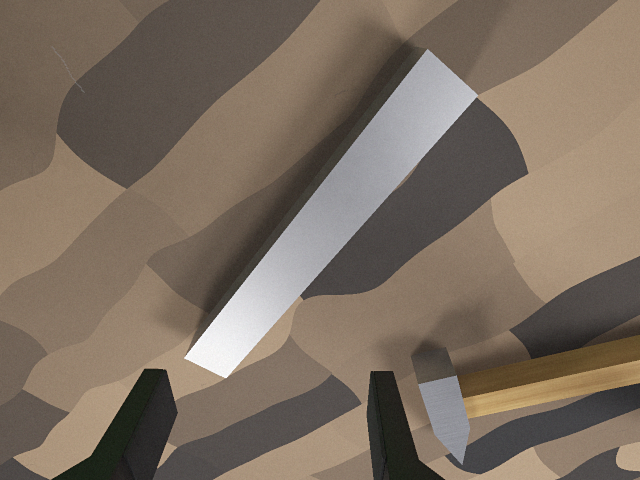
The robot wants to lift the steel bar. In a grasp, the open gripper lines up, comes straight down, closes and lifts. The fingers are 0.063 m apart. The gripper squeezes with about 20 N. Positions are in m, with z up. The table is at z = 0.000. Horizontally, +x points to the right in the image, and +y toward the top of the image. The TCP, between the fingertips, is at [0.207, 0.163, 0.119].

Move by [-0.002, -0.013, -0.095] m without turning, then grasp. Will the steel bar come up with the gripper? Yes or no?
No
